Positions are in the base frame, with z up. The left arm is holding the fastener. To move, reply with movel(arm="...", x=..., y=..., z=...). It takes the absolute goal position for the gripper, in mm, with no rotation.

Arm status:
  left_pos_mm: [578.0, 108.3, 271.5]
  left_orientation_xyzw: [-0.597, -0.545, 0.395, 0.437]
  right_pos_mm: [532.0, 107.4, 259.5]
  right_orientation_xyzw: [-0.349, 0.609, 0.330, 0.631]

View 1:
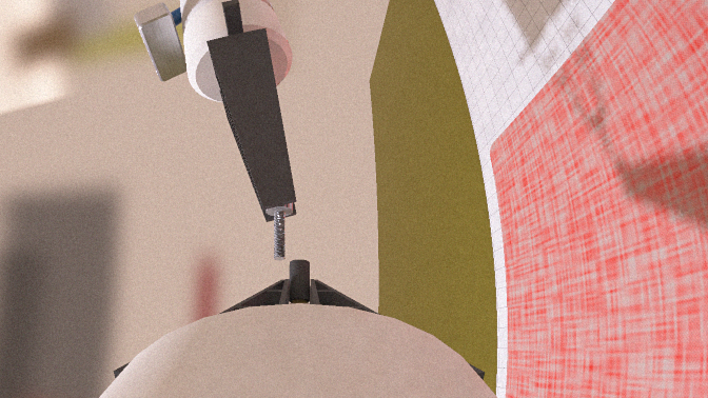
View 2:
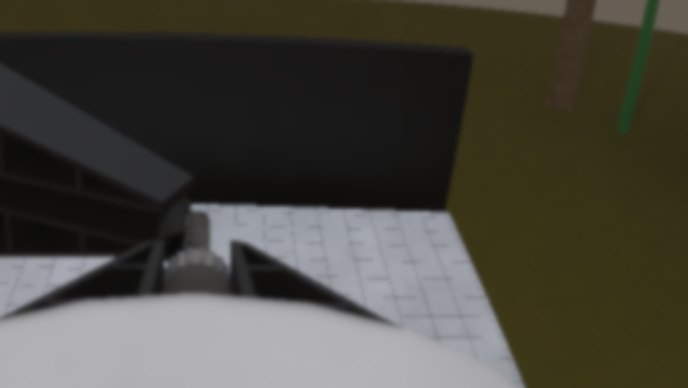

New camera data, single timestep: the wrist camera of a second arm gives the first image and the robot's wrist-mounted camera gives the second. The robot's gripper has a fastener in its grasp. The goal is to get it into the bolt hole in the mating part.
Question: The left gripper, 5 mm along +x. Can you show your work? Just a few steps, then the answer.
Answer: Now at [578.0, 108.3, 271.5]
Move by [5.0, 0.0, 0.0]
x: 578.0 + 5.0 = 583.0
y: 108.3 + 0.0 = 108.3
z: 271.5 + 0.0 = 271.5
So: movel(arm="left", x=583.0, y=108.3, z=271.5)
